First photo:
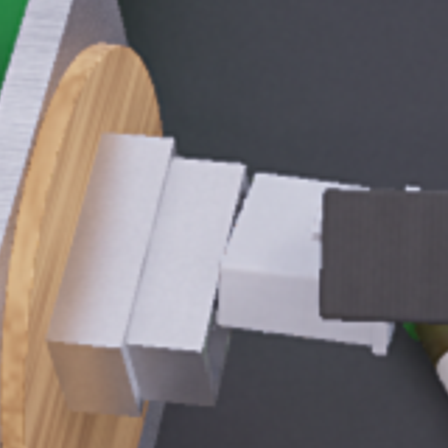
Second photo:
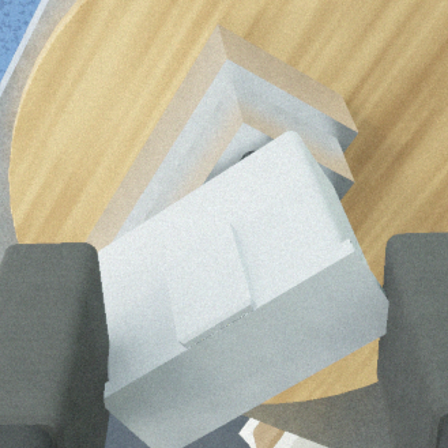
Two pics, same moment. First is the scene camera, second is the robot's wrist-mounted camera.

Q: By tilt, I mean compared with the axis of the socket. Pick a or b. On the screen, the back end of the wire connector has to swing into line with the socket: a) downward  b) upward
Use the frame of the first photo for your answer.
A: b

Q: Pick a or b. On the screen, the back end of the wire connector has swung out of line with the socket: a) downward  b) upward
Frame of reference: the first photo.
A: a

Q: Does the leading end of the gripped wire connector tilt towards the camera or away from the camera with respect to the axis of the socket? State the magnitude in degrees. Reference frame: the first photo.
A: 3 degrees towards

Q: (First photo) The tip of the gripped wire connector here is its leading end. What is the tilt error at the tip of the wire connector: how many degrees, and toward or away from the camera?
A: 3° toward the camera

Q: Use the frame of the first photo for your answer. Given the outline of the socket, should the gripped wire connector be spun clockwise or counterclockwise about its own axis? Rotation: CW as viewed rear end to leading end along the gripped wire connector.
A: counterclockwise

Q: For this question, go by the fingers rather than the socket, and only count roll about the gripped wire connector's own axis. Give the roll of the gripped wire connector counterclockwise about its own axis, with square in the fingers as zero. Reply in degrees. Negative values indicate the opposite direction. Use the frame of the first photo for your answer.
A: 30

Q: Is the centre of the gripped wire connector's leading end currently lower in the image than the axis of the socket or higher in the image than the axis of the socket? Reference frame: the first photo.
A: higher

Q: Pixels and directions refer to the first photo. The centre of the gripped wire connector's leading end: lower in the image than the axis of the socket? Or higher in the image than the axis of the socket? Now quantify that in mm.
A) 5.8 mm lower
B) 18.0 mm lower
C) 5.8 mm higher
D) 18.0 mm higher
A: C

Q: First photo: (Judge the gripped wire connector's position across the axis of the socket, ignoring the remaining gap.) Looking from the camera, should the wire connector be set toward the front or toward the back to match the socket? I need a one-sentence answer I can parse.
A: It should be set toward the back.

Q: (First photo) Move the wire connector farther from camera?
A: Yes
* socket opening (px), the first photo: (230, 285)
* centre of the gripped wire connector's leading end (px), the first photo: (237, 247)
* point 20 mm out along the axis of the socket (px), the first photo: (362, 298)
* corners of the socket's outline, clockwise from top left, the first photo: (243, 185), (252, 228), (215, 386), (206, 346)
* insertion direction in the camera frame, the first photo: [-0.99, -0.10, 0.03]
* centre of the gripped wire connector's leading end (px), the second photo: (214, 223)
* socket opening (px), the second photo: (225, 258)
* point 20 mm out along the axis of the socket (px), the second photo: (245, 362)
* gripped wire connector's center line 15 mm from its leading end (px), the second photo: (235, 301)
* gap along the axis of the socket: 0.7 mm
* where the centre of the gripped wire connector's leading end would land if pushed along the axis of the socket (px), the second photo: (213, 219)
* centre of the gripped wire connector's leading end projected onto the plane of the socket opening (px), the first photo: (232, 246)

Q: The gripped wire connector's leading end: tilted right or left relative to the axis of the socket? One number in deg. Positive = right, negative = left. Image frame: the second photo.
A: -3

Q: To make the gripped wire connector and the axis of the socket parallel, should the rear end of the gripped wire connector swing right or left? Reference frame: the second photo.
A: left

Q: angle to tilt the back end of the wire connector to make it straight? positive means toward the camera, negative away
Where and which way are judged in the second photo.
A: +2°

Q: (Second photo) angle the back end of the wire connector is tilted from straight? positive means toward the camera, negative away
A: -2°
